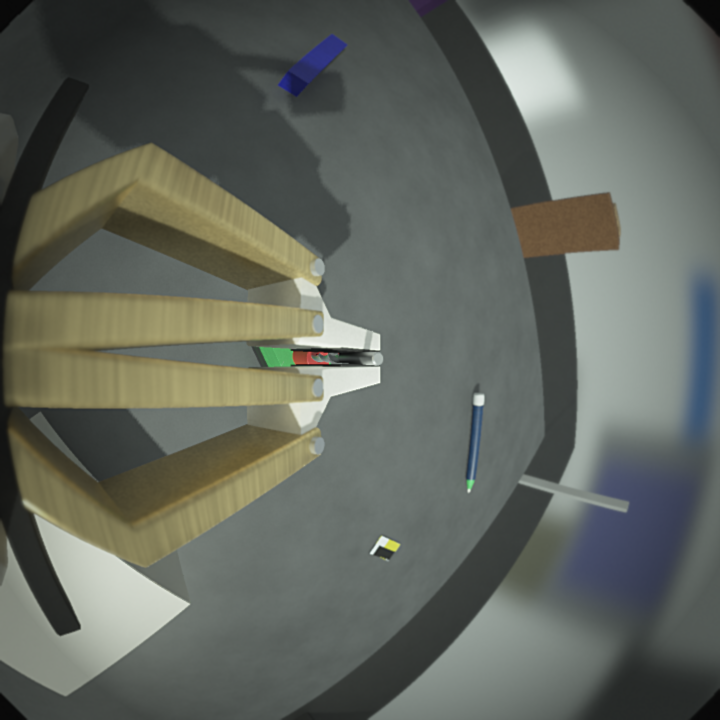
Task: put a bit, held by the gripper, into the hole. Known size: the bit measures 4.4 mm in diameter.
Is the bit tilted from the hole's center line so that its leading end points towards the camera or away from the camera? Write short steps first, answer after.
Leading end at [314, 357]
50 mm back along its center line: [365, 358]
If it were straight, that would be at [381, 365]
The difference has a component of 16.2 px towards the camera
At about 2.15 px/mm, that's 16.2 / 2.15 = 7.5 mm
Its back end leans asin(7.5 / 50) = 9° that way, so its leading end points away from the camera
Final answer: away
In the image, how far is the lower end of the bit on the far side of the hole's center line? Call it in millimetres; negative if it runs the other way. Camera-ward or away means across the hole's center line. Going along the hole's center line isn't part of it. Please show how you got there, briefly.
Leading end at [314, 357], hole at [319, 357]
Gap along the axis ≈ 1.4 mm
Pushed straight in, it lands at [313, 357]
Its miss has a component of 5.9 px towards the camera
Scale that way ≈ 1.73 px/mm
Offset = 5.9 / 1.73 = 3.4 mm
Final answer: -3.4
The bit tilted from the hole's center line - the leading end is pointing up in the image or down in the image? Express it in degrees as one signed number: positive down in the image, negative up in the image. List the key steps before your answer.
Leading end at [314, 357]
50 mm back along its center line: [365, 358]
If it were straight, that would be at [381, 365]
The difference has a component of 5.2 px up in the image
At about 2.82 px/mm, that's 5.2 / 2.82 = 1.8 mm
Its back end leans asin(1.8 / 50) = 2° that way, so its leading end points down in the image
Final answer: 2
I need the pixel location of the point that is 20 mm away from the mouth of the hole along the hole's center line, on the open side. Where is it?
[341, 360]
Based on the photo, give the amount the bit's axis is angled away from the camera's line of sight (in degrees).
21
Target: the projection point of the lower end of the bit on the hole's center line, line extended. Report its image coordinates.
[320, 357]
